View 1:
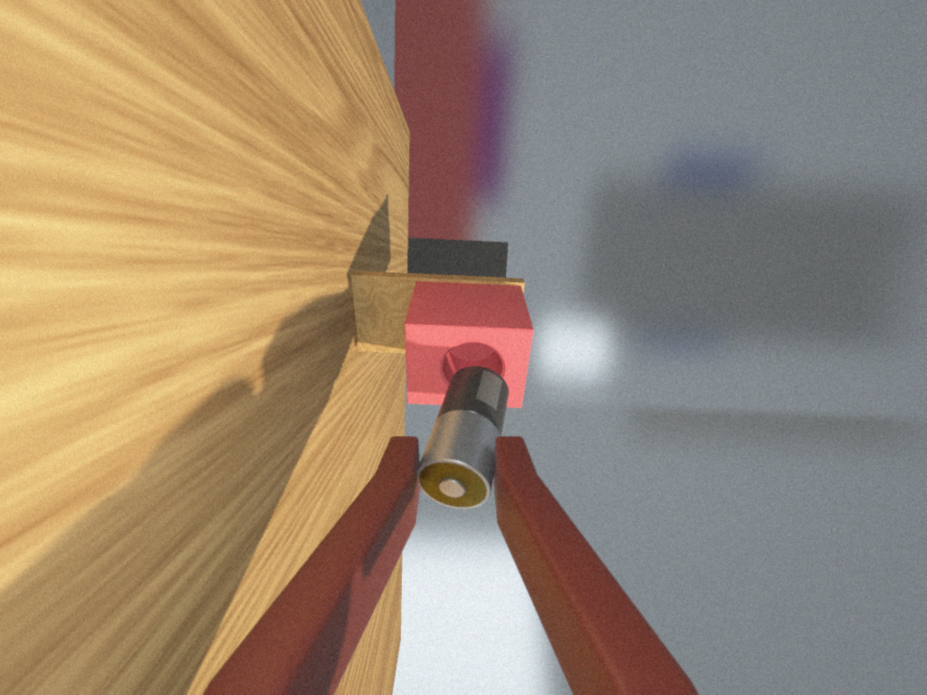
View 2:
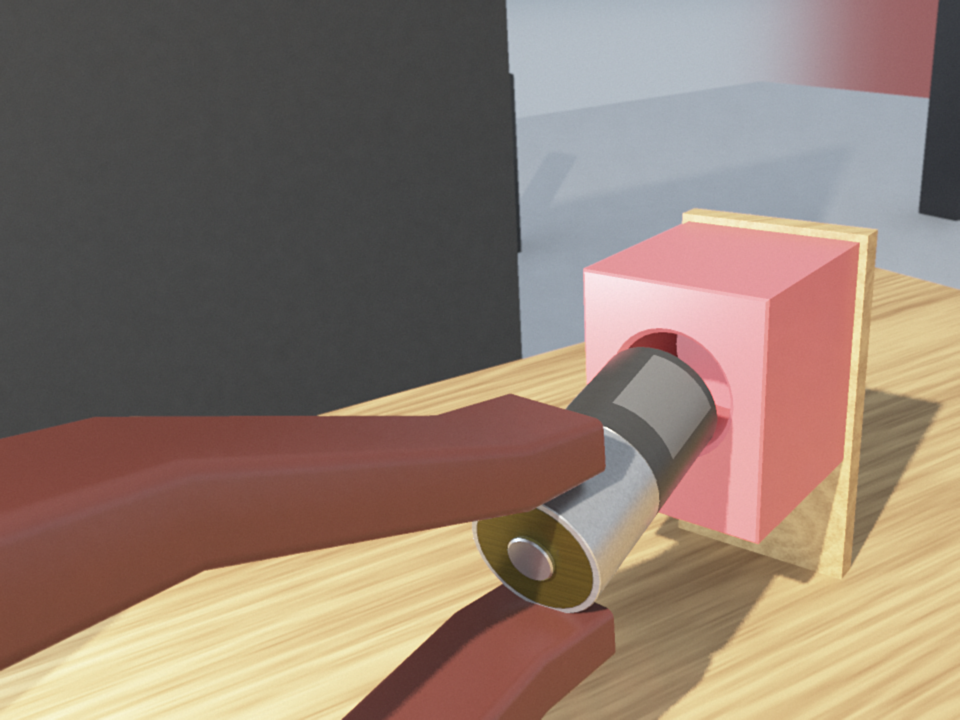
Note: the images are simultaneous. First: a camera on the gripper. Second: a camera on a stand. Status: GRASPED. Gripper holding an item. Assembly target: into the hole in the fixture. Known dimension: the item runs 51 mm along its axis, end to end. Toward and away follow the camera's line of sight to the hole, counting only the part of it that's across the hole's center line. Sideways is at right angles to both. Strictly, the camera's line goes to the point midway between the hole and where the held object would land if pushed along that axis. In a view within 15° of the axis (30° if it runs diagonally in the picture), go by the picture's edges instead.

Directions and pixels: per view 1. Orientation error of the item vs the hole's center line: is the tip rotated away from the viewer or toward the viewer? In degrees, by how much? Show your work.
If it were straight, the item would be seen about 38° from end-on
It's seen about 42° from end-on
Its tail end leans 42 - 38 = 4° away from the viewer, so its tip points toward the viewer
=> 4 degrees toward
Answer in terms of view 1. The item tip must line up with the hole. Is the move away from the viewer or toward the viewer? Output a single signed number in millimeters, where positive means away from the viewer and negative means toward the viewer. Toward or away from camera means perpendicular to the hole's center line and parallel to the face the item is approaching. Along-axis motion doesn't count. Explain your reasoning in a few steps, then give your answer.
View 1: tip at (479, 389), hole at (472, 369)
View 2: tip at (658, 401), hole at (669, 394)
Let g be the gap along the axis, d the offset away from view 1's camera, and s the offset to the right in view 1
s ≈ 2.7 mm
In view 1 it looks 8.5 mm out along the axis: 0.57 g + 0.82 d - 0.01 s = 8.5
In view 2 it looks 2.7 mm out along the axis: 0.6 g - 0.64 d - 0.47 s = 2.7
Solving: g = 10.2 mm, d = 3.3 mm
=> -3.3
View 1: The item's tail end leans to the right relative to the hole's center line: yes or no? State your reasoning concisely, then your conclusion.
Tip at (479, 389)
50 mm back along its center line: (452, 486)
If it were straight, that would be at (483, 482)
The difference has a component of 31.2 px to the left
At about 3.01 px/mm, that's 31.2 / 3.01 = 10.4 mm
Its tail end leans asin(10.4 / 50) = 12° that way, so its tip points to the right
=> no
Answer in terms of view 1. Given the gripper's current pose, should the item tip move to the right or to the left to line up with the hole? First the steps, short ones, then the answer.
Tip at (479, 389), hole at (472, 369)
Gap along the axis ≈ 10.2 mm
Pushed straight in, it lands at (478, 375)
Its miss has a component of 6.0 px to the right
Scale that way ≈ 2.21 px/mm
Offset = 6.0 / 2.21 = 2.7 mm
=> left
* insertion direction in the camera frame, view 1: [0.01, -0.52, 0.85]
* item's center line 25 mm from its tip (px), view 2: (600, 472)
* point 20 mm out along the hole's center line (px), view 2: (619, 428)
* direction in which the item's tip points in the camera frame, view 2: [0.54, -0.51, 0.67]
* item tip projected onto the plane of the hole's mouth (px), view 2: (682, 384)
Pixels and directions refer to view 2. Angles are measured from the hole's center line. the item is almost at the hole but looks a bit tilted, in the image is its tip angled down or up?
its tip is angled up.
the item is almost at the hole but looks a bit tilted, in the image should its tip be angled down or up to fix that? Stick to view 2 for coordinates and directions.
its tip should be angled down.
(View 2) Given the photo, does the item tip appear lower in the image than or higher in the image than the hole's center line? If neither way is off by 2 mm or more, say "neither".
neither
